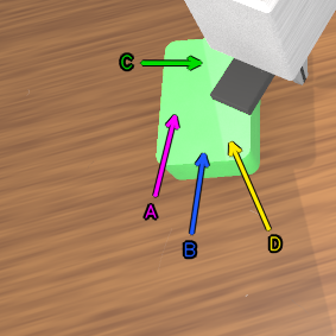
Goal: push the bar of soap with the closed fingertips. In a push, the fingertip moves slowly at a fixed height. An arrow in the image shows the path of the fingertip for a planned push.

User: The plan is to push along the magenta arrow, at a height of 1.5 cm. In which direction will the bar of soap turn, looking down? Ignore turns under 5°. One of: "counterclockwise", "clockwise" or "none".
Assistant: clockwise
